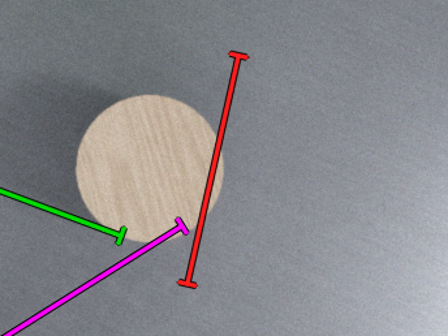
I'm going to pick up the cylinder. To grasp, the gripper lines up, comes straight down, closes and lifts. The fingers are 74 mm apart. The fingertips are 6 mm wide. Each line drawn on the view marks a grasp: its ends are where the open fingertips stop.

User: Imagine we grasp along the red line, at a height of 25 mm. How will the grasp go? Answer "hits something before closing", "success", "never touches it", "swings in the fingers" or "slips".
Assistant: slips
